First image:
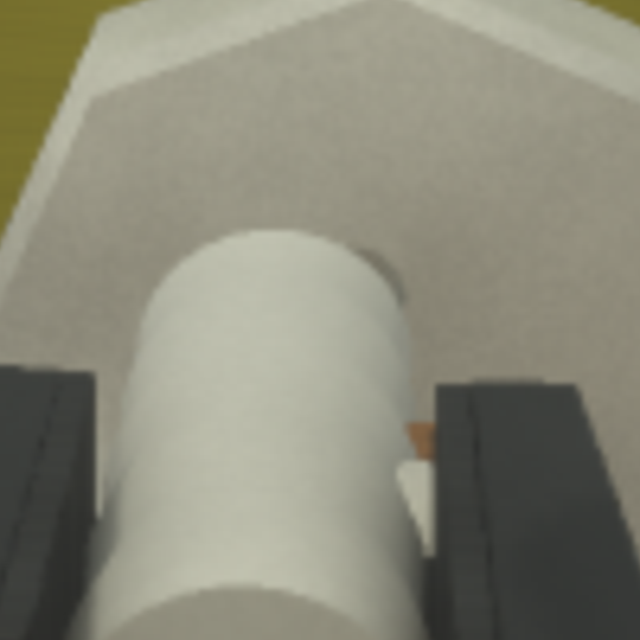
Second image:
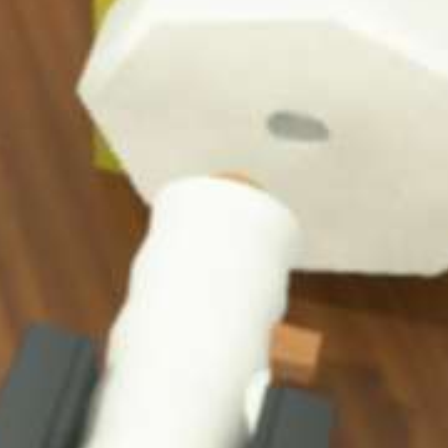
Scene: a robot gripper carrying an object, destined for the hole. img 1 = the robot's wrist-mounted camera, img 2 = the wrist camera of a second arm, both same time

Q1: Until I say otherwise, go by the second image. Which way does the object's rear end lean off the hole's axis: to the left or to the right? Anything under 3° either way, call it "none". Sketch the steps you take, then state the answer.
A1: Tip at (236,191)
30 mm back along its center line: (178,392)
If it were straight, that would be at (178,395)
The difference has a component of 0.1 px to the left
At about 8.24 px/mm, that's 0.1 / 8.24 = 0.0 mm
Its rear end leans asin(0.0 / 30) = 0° that way
Answer: none
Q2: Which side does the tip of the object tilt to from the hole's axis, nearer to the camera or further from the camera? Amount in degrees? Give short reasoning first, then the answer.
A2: Tip at (236,191)
30 mm back along its center line: (178,392)
If it were straight, that would be at (178,395)
The difference has a component of 2.7 px nearer to the camera
At about 3.39 px/mm, that's 2.7 / 3.39 = 0.8 mm
Its rear end leans asin(0.8 / 30) = 2° that way, so its tip points further from the camera
Answer: Further, 2°
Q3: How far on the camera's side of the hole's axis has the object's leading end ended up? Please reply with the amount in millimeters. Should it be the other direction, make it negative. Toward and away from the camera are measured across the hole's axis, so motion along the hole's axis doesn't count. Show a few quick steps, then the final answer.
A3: The second image: tip at (236,191), hole at (297,130)
The first image: tip at (276,330), hole at (350,297)
Let g be the gap along the axis, d the offset away from the second image's camera, and s the offset to the right in the second image
s ≈ -5.9 mm
In the second image it looks 10.0 mm out along the axis: 0.83 g + 0.56 d + 0.01 s = 10.0
In the first image it looks 2.4 mm out along the axis: 0.42 g + 0.9 d + 0.08 s = 2.4
Solving: g = 14.5 mm, d = -3.6 mm
Answer: 3.6
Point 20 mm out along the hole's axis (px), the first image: (350,415)
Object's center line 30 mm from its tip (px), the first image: (259,541)
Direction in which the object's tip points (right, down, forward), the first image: [0.00, -0.20, 0.98]
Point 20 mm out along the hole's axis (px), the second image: (266,250)
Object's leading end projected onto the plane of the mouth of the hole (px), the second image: (261,104)
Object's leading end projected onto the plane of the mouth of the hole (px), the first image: (283,249)
